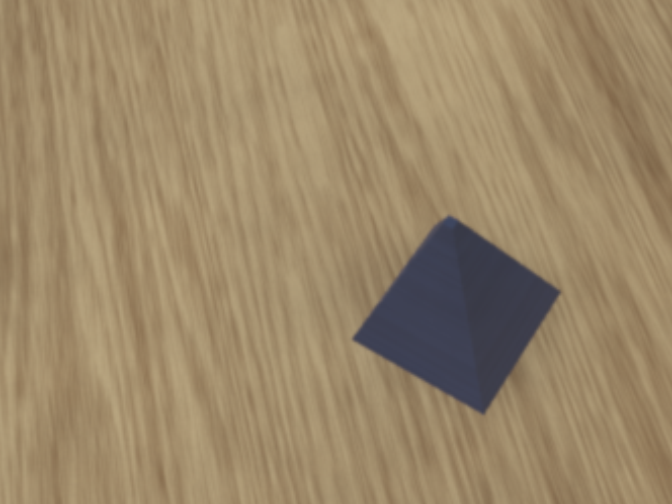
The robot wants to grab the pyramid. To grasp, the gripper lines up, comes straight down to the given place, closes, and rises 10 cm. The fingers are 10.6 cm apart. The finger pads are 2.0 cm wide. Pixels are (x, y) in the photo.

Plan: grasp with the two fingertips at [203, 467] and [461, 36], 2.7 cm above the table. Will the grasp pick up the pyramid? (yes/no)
no
